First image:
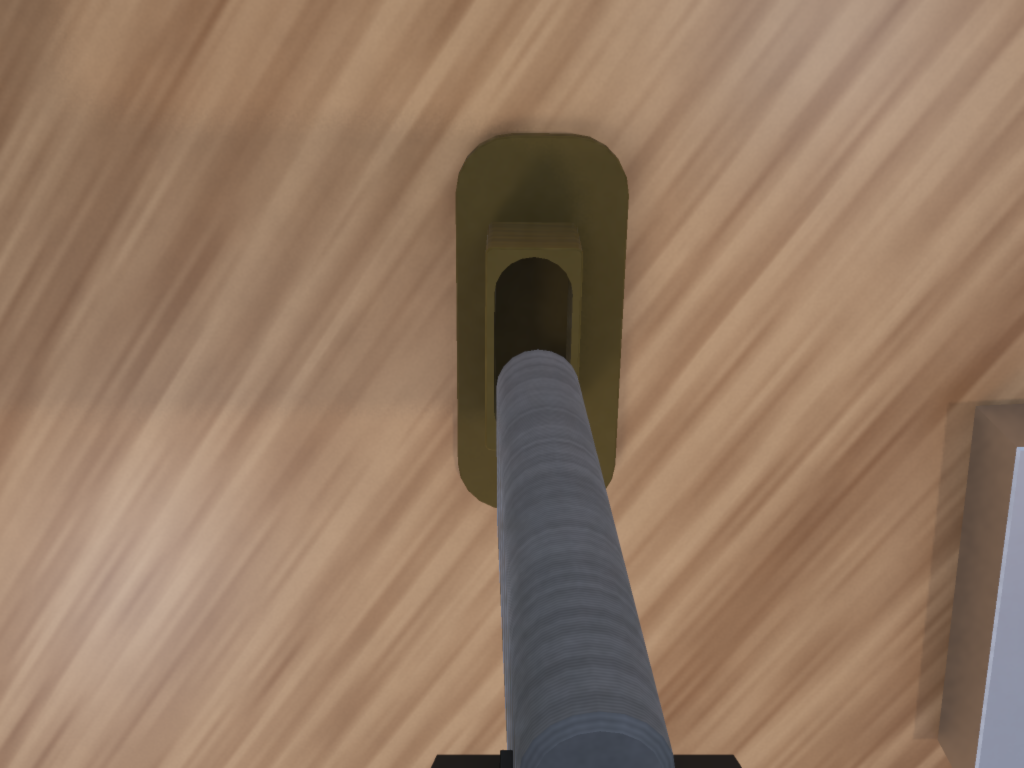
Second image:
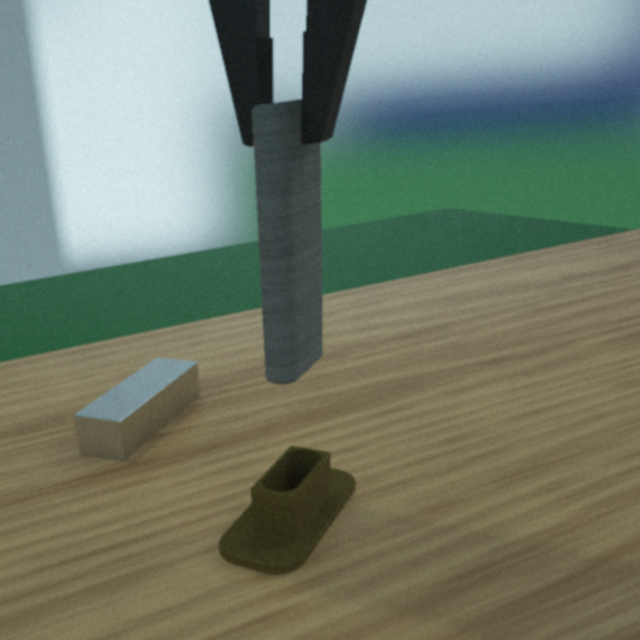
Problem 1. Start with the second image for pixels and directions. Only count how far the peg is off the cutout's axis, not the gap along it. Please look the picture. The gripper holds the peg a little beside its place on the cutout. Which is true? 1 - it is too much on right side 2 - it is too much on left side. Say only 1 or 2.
1

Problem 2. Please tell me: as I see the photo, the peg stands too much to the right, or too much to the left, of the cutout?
Too much to the right

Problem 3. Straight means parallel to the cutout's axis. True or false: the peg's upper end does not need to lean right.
false

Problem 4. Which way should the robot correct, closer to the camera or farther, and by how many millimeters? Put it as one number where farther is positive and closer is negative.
-2 mm

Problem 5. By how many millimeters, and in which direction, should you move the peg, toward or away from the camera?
2 mm toward the camera
